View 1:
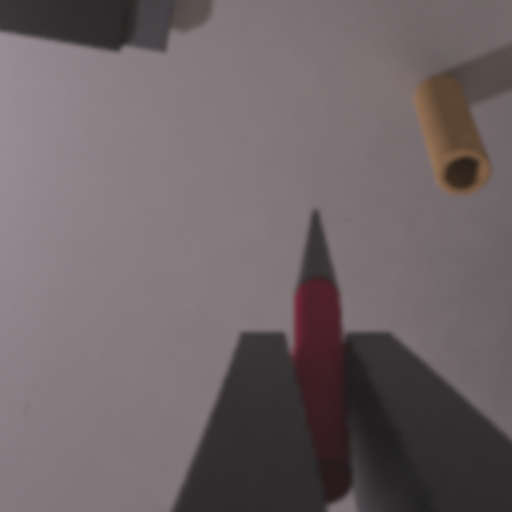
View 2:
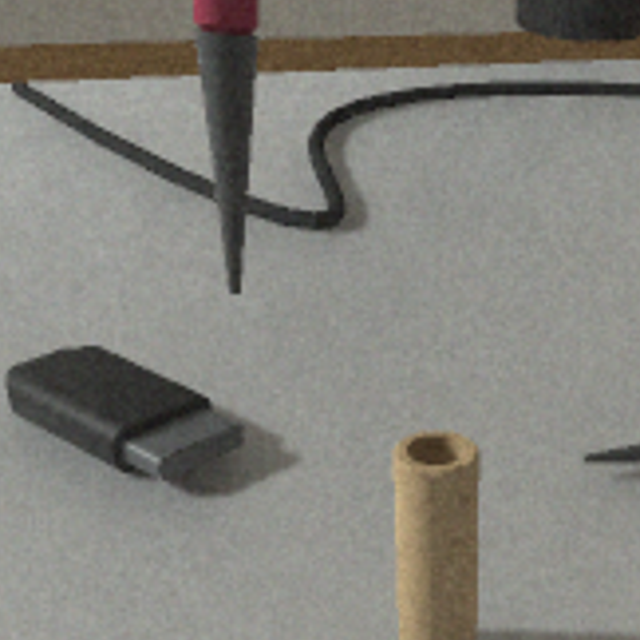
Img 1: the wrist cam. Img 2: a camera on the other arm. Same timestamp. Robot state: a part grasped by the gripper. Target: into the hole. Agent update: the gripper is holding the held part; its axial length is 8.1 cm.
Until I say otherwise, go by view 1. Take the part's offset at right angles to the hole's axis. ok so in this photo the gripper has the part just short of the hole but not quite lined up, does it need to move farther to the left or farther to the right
farther to the right
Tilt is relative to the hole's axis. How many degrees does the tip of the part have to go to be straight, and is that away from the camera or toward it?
9.2°, toward the camera
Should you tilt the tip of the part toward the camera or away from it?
toward
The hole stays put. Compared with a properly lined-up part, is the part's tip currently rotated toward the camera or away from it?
The tip is rotated 9.2° away from the camera.
